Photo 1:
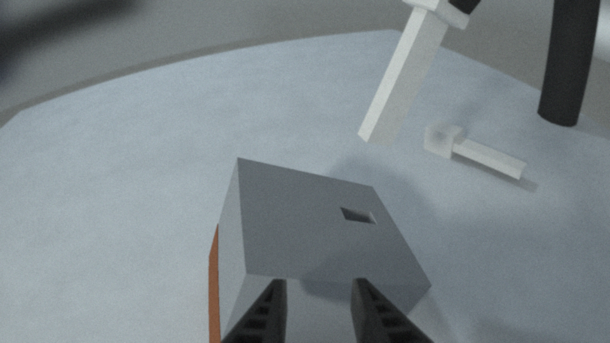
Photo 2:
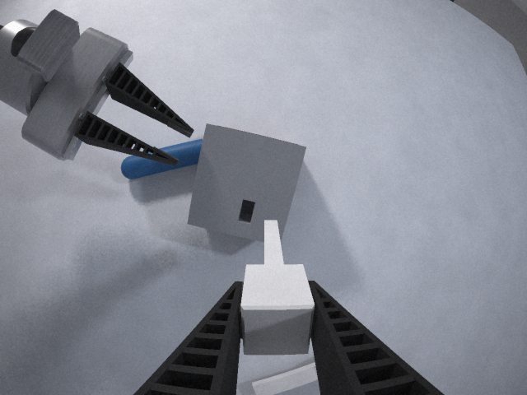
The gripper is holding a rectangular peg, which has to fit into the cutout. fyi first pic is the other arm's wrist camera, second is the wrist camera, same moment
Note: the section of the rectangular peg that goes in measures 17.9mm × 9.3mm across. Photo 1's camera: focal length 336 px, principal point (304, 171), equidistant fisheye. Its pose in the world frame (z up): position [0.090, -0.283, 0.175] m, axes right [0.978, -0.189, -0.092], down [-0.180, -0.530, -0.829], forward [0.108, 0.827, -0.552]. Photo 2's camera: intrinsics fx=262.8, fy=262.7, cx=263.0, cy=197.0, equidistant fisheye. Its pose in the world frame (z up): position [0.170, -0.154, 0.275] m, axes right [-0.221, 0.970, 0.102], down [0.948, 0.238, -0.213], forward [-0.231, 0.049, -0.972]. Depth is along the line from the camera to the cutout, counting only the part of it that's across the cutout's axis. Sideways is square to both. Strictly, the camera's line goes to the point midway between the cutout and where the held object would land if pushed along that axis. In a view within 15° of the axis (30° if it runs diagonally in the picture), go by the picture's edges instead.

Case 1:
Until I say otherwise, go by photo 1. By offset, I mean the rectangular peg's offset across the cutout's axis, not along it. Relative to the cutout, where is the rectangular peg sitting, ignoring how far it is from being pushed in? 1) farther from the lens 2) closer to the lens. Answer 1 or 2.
1
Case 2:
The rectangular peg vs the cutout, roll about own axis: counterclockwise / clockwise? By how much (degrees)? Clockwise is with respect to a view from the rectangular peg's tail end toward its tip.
Counterclockwise, 14°
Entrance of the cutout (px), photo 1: (358, 215)
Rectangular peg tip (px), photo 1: (374, 140)
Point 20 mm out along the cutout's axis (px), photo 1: (375, 185)
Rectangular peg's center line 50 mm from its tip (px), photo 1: (414, 55)
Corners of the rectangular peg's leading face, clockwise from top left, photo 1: (357, 133), (381, 138), (390, 146), (366, 142)
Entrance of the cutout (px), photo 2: (246, 211)
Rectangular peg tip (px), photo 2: (270, 231)
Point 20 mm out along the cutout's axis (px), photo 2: (245, 219)
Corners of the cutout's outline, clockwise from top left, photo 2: (243, 199), (255, 202), (250, 223), (238, 220)
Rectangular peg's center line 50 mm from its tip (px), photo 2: (272, 264)
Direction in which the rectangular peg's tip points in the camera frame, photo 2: [0.00, -0.23, 0.97]
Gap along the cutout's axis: 36.0 mm
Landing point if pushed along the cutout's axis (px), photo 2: (269, 217)
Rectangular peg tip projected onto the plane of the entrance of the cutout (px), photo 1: (347, 193)
